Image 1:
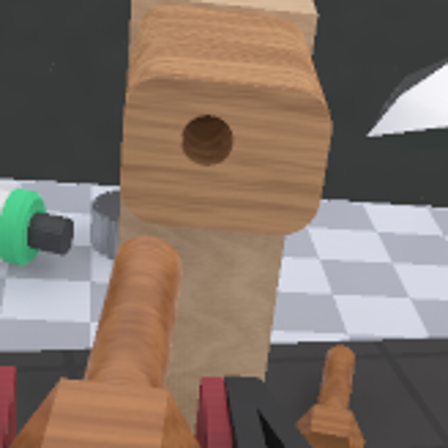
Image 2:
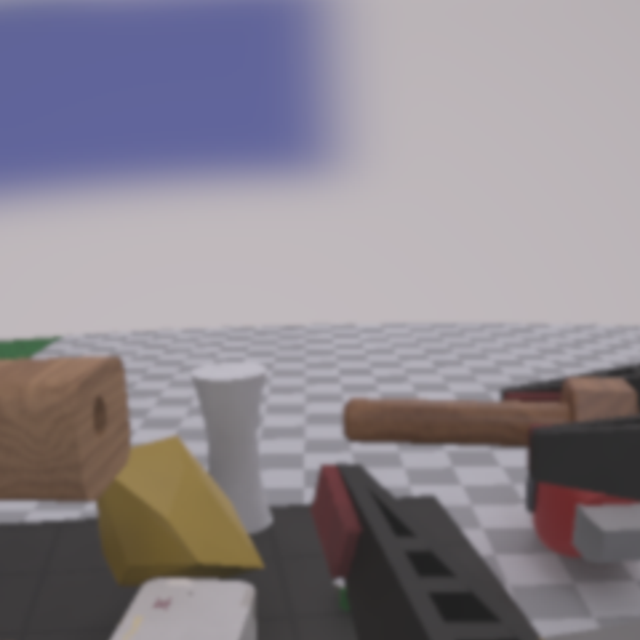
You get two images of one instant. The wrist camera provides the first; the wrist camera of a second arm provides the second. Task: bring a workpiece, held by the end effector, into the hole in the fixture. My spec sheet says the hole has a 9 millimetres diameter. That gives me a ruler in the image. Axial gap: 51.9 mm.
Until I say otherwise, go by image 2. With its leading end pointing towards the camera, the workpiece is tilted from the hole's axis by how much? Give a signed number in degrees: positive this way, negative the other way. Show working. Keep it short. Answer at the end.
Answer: If it were straight, the workpiece would be seen about 88° from end-on
It's seen about 85° from end-on
Its tail end leans 88 - 85 = 3° closer to the camera, so its leading end points farther from the camera
Final answer: -3

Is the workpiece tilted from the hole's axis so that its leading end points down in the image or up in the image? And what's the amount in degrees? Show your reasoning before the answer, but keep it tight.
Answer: Leading end at [343, 420]
30 mm back along its center line: [499, 424]
If it were straight, that would be at [498, 421]
The difference has a component of 2.7 px down in the image
At about 5.25 px/mm, that's 2.7 / 5.25 = 0.5 mm
Its tail end leans asin(0.5 / 30) = 1° that way, so its leading end points up in the image
Final answer: 1° up

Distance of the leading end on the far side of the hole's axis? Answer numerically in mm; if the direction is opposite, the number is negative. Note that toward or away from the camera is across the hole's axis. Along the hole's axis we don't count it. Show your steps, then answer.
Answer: Image 2: leading end at [343, 420], hole at [99, 416]
Image 1: leading end at [149, 261], hole at [207, 141]
Let g be the gap along the axis, d the offset away from image 2's camera, and s the offset downward in image 2
s ≈ 0.9 mm
In image 2 it looks 46.3 mm out along the axis: 0.95 g + 0.33 d = 46.3
In image 1 it looks -8.2 mm across the axis (right is positive): 0.91 d - 0.41 s = -8.2
Solving: g = 51.7 mm, d = -8.6 mm
Final answer: -8.6
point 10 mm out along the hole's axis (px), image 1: [208, 162]
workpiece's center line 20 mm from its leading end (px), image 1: [134, 337]
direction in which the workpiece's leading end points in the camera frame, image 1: [0.01, -0.55, 0.84]
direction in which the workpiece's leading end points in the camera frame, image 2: [-0.97, -0.03, 0.24]
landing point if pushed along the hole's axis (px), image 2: [86, 421]
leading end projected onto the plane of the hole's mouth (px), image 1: [158, 127]
